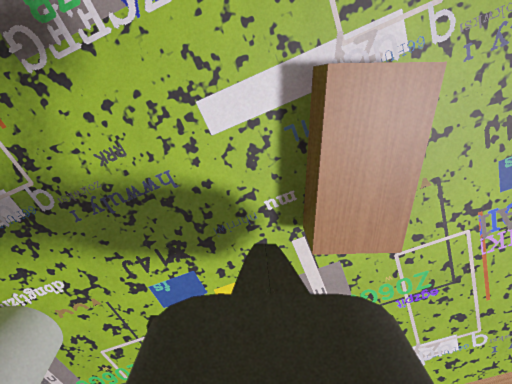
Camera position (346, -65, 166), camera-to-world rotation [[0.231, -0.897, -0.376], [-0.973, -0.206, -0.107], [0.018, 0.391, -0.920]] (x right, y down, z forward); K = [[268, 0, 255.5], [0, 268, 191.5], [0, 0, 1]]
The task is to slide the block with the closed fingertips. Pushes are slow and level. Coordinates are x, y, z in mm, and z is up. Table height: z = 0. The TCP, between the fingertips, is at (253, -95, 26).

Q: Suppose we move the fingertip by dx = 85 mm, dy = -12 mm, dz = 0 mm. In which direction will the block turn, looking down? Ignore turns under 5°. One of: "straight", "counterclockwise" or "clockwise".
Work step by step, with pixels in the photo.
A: The push goes from (264, 247) to (327, 114).
In the photo, it goes mostly up.
The center of mass is at (358, 162). Projected to the push's height, it's at (365, 168).
The push's line passes left of the center of mass.
Pushing up, left of the center of mass, turns it clockwise.
Answer: clockwise
